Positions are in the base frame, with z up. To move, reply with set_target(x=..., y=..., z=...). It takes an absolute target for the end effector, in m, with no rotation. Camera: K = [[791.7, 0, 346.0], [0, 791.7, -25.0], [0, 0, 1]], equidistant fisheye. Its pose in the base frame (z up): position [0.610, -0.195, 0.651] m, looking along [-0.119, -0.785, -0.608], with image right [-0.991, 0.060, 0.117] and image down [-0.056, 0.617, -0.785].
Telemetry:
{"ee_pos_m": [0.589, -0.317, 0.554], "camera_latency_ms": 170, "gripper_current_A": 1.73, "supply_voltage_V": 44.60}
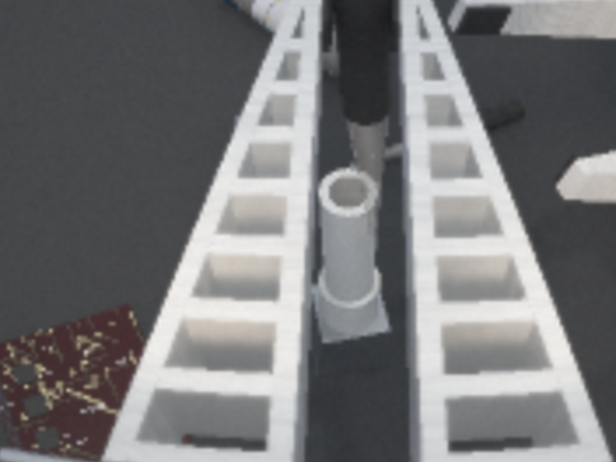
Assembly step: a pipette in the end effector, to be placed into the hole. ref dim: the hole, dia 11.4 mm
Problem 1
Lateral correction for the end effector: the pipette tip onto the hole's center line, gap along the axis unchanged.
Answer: set_target(x=0.595, y=-0.331, z=0.554)
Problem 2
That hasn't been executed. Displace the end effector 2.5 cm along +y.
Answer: set_target(x=0.589, y=-0.292, z=0.554)
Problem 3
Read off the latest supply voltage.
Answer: 44.60 V
